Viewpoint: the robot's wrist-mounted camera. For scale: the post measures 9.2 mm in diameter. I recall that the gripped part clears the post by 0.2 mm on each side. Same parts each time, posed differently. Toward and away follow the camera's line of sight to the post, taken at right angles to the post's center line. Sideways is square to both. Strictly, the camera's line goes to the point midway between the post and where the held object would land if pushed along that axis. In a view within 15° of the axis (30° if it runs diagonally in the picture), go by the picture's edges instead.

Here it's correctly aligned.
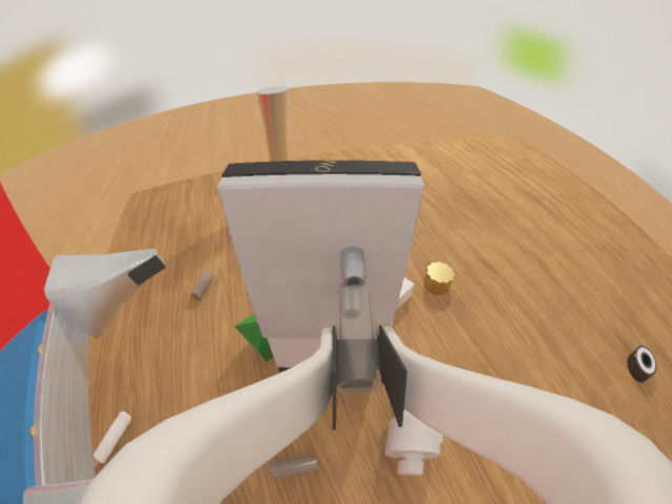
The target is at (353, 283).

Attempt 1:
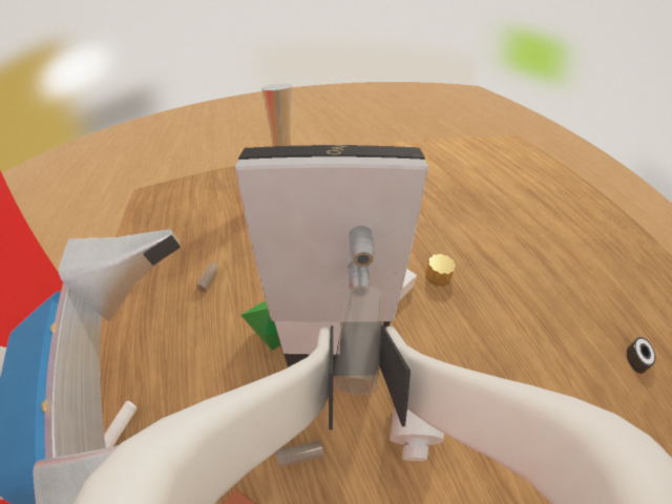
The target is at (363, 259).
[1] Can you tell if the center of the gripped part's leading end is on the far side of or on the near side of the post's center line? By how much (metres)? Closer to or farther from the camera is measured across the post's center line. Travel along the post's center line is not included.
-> 0.002 m to the far side
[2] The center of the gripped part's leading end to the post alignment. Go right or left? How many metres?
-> 0.000 m
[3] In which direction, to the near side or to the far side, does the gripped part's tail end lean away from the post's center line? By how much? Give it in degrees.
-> 1.8° to the near side
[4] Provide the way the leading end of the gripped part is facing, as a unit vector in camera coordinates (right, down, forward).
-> [0.16, -0.65, 0.74]
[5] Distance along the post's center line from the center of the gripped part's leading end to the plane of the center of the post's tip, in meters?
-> 0.016 m

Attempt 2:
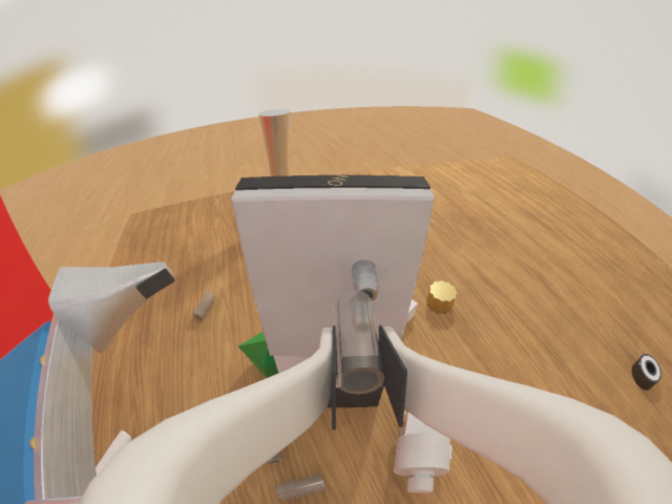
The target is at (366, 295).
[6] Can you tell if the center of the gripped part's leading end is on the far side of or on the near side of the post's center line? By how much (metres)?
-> 0.000 m
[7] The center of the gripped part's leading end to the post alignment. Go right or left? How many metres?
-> 0.005 m right
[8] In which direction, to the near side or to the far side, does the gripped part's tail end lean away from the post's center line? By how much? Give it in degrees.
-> 7.0° to the near side
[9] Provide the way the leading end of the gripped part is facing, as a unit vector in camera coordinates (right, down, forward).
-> [-0.03, -0.50, 0.87]
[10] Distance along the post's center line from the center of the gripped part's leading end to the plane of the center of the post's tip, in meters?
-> 0.003 m

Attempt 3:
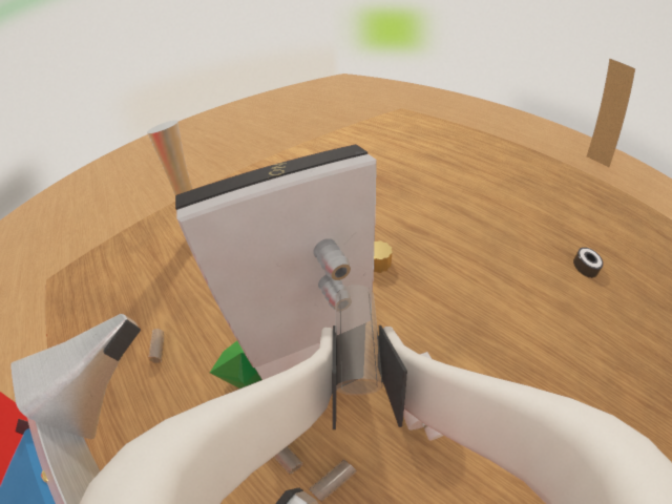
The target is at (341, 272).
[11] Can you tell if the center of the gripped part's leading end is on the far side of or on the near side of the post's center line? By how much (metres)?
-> 0.002 m to the far side
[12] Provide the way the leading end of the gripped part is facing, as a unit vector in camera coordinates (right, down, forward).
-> [0.00, -0.66, 0.75]
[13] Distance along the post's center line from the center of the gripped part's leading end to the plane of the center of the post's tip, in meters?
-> 0.010 m

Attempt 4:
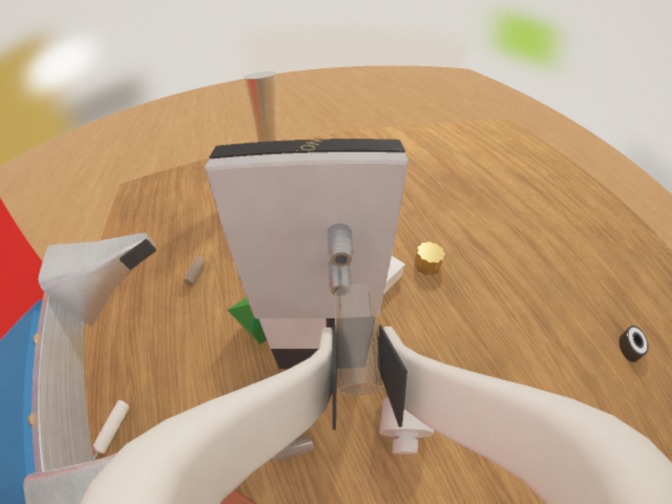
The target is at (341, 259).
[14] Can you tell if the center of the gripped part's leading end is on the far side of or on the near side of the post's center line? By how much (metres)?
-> 0.002 m to the far side
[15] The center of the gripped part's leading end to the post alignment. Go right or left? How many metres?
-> 0.003 m left
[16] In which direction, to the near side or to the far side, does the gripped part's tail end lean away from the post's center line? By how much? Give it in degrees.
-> 2.6° to the far side
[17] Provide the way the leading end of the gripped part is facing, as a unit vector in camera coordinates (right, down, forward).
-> [-0.01, -0.74, 0.68]
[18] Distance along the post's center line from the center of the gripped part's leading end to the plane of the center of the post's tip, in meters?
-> 0.013 m

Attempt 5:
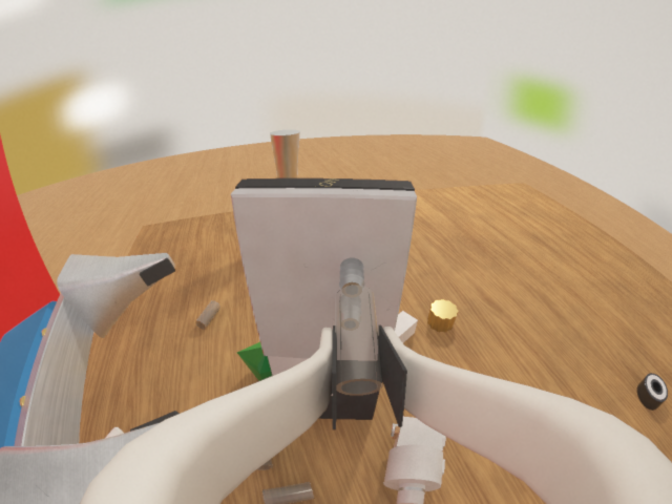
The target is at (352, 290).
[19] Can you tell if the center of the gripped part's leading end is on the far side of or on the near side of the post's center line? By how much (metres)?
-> 0.004 m to the near side
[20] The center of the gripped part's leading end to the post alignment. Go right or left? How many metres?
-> 0.001 m left
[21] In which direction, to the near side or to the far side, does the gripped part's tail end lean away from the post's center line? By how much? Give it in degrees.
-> 10.0° to the far side
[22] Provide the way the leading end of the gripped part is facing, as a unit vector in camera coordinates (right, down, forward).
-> [0.00, -0.66, 0.75]
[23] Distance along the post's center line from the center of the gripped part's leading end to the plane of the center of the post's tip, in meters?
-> 0.008 m

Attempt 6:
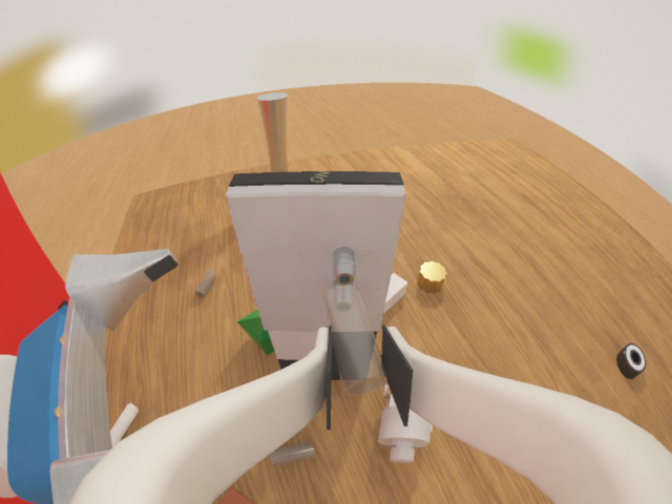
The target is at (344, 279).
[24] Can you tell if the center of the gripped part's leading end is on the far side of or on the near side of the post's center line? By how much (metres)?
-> 0.010 m to the near side
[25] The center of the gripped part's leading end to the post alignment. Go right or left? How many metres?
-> 0.002 m right
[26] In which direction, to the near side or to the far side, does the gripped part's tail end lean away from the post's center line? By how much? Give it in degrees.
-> 1.1° to the far side
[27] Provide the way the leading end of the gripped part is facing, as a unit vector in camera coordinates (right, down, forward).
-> [-0.21, -0.66, 0.72]
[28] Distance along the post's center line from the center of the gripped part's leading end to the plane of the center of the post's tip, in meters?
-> 0.017 m

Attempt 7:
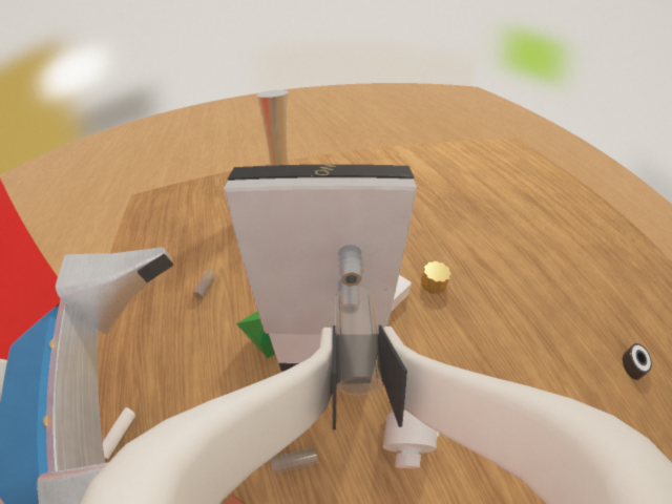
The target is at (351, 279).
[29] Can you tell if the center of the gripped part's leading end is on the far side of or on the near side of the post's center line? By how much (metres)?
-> 0.004 m to the near side
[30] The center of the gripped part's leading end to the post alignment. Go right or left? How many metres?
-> 0.001 m left
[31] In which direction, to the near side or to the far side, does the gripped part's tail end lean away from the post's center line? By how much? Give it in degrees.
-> 2.7° to the near side
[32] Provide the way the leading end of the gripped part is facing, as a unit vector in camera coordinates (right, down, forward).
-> [-0.01, -0.63, 0.78]
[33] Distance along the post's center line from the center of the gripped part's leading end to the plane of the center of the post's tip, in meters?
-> 0.011 m
